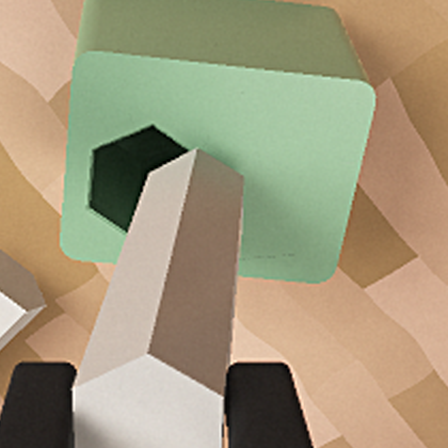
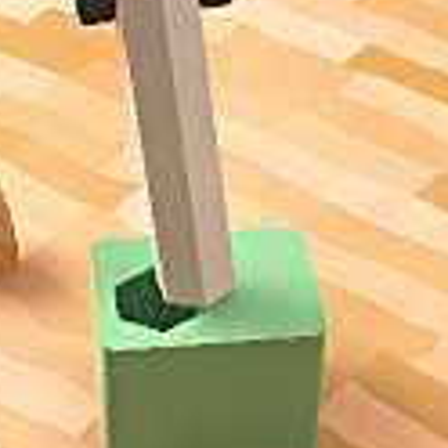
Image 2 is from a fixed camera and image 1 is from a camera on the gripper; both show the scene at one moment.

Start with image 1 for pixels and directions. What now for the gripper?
Tilt the grasped part's back end 6° right and 8° away from the camera, pivoting on its tip. Twist it 6° clockwise, as seen from its back end. Move the grasped part 11.0 mm left and 1.8 mm towards the camera. Then guide it straight in.
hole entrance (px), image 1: (145,186)
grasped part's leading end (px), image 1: (195,201)
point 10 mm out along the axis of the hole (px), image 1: (145,205)
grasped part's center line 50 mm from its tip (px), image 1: (177,287)
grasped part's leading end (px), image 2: (196,283)
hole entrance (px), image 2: (158,298)
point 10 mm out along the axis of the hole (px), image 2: (158,273)
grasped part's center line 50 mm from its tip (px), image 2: (175,138)
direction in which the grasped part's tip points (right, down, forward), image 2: [0.19, 0.80, 0.57]
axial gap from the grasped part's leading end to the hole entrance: 5.0 mm
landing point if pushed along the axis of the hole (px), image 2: (196,296)
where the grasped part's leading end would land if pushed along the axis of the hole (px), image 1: (195,191)
